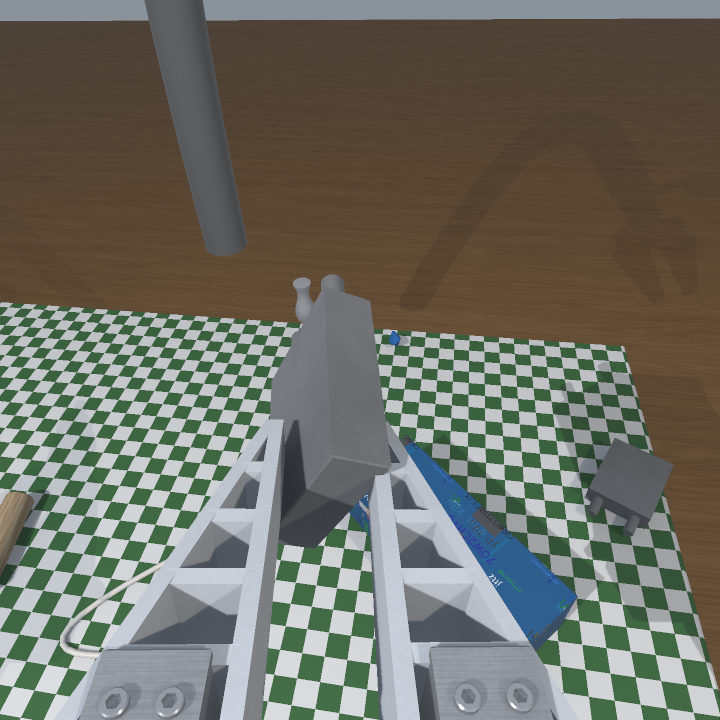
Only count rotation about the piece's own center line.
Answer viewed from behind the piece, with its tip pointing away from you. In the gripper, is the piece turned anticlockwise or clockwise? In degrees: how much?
Clockwise, 22.7°
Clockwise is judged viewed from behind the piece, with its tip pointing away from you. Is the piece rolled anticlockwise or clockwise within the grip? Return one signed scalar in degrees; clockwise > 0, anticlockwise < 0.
+22.7
